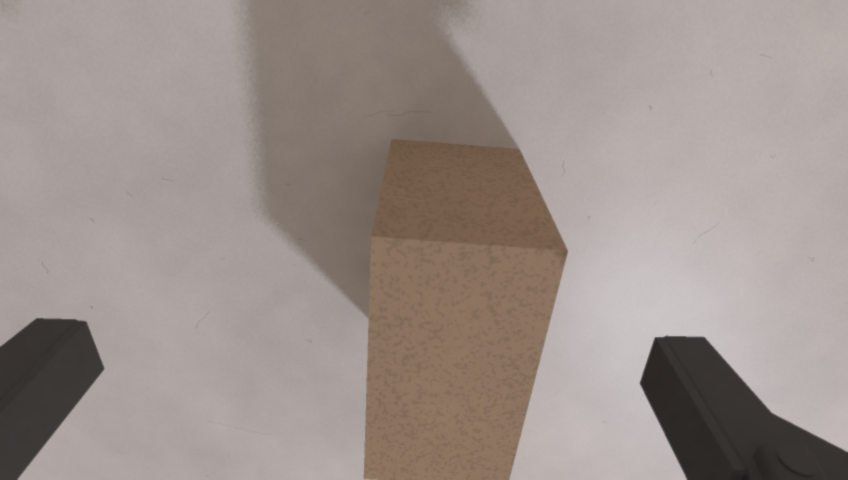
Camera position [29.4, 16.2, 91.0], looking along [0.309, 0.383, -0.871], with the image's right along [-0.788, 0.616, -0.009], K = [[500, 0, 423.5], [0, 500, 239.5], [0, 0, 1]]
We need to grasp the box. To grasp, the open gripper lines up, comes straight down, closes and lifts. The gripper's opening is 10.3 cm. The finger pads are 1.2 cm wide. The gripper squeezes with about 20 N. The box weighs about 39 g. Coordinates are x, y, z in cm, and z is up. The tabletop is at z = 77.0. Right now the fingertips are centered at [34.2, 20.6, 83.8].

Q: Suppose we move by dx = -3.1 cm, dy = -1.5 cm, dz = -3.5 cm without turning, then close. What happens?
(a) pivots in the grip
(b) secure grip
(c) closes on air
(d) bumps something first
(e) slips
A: c

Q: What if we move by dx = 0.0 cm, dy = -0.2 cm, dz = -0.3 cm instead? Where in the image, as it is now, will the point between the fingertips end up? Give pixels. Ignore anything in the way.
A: [368, 337]

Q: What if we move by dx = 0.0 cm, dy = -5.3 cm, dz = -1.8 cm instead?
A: [186, 101]

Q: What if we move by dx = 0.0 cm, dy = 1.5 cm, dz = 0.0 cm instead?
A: [421, 397]

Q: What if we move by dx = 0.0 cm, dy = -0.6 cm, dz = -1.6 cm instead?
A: [360, 284]

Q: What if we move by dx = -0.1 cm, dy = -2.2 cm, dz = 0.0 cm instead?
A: [293, 271]

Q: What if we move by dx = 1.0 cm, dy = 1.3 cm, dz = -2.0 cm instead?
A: [383, 346]
